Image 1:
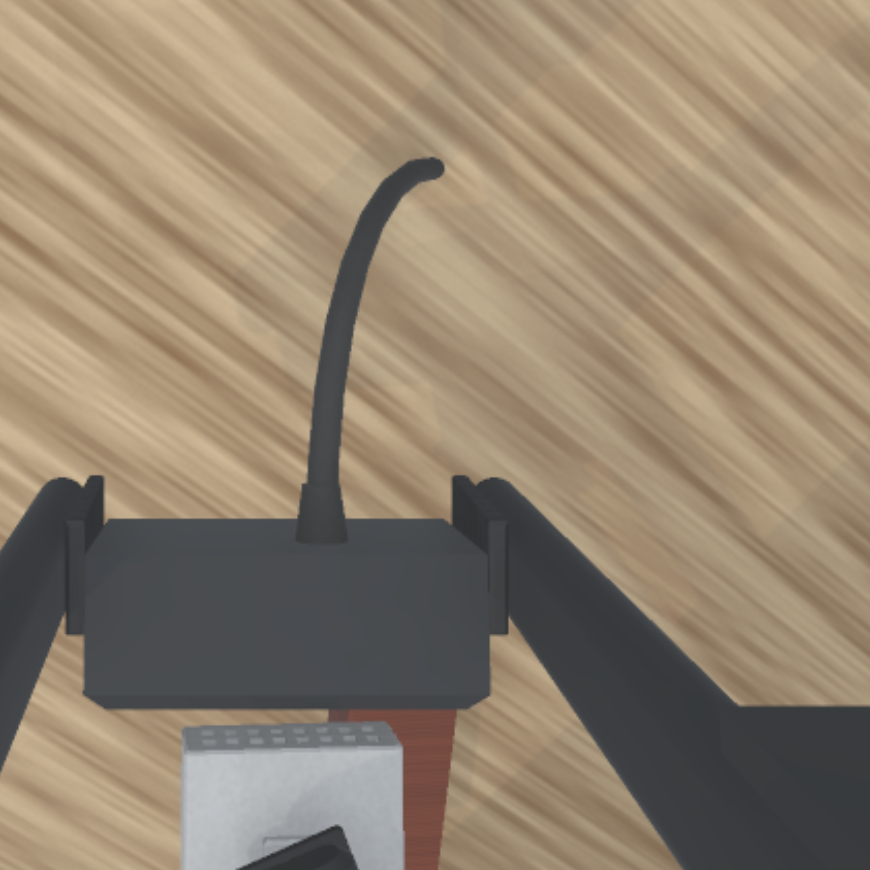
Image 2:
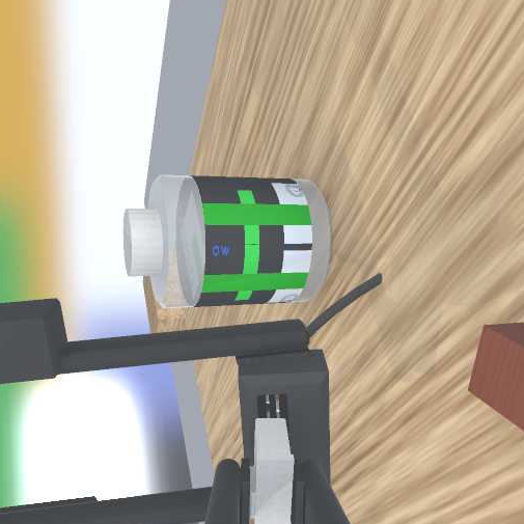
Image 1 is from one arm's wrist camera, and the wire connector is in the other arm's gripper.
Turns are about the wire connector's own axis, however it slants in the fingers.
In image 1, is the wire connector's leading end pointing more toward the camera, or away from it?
Toward

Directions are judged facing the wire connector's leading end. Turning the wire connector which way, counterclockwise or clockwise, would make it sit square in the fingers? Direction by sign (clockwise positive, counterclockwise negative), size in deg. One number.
0
